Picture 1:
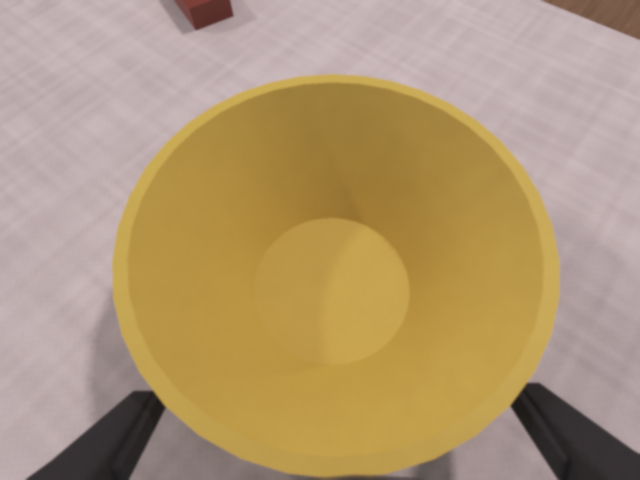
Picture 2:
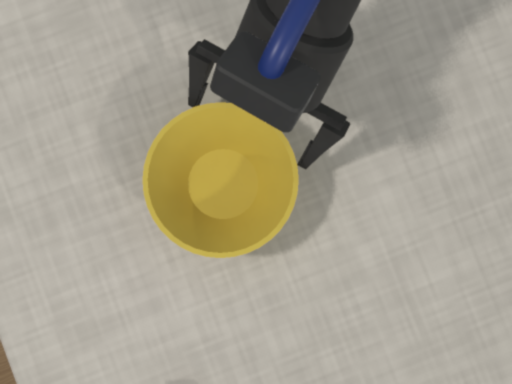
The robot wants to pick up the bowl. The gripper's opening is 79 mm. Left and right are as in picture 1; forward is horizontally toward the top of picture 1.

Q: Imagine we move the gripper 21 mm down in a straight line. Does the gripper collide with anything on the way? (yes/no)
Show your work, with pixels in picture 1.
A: Path of the gripper's tip: [335, 394] to [334, 403]
Height above the table: 29 mm to 8 mm
Nothing is in the way.
Answer: no
